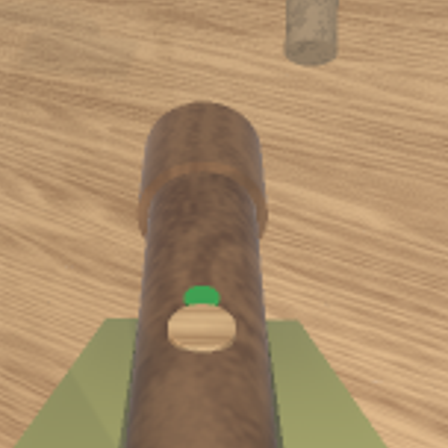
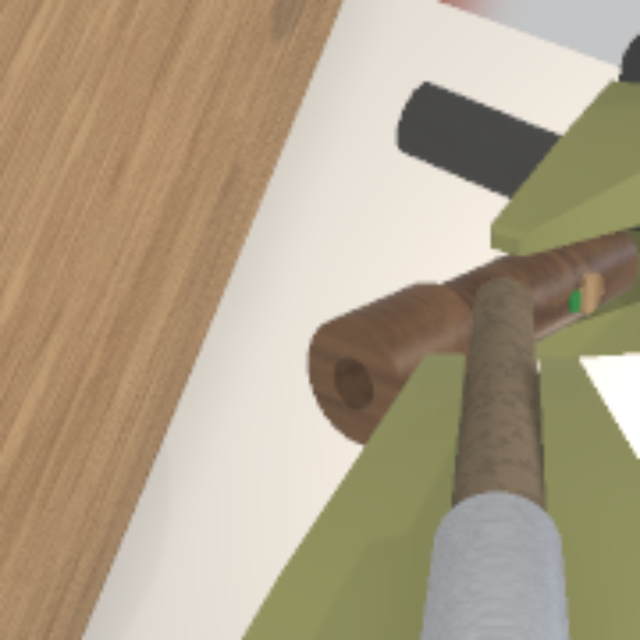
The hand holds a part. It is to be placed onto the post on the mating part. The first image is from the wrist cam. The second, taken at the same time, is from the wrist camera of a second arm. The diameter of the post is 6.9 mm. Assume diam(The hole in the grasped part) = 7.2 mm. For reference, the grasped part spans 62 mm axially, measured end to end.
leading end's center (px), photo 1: x=202, y=152
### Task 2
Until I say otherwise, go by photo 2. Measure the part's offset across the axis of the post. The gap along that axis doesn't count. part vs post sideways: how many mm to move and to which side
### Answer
16.0 mm, right
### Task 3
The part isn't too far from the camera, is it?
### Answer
Yes, it is.
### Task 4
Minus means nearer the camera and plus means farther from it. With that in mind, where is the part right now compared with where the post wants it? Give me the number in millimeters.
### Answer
+17.2 mm
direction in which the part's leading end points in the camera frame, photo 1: [0.01, -0.55, 0.84]
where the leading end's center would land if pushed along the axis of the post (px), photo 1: x=205, y=111
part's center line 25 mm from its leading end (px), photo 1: x=202, y=253
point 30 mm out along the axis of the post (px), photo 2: x=504, y=237
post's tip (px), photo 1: x=310, y=53
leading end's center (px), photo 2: x=353, y=383
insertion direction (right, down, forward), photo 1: [0.07, -0.93, 0.36]
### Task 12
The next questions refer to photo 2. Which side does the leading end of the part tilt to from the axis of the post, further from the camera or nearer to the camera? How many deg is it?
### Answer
11° further
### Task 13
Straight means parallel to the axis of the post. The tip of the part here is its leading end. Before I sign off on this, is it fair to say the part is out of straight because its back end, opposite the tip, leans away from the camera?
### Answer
No
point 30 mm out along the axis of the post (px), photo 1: x=305, y=272
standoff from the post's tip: 6.9 mm
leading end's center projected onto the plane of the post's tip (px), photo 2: x=344, y=406
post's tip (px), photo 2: x=503, y=305
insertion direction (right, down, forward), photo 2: [-0.04, 0.25, -0.97]
